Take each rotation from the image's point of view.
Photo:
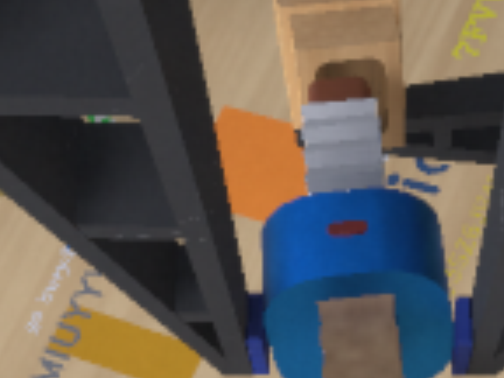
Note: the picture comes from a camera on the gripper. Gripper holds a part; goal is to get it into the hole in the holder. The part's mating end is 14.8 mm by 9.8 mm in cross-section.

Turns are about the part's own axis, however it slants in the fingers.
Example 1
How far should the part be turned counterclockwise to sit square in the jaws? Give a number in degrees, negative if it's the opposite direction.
-5
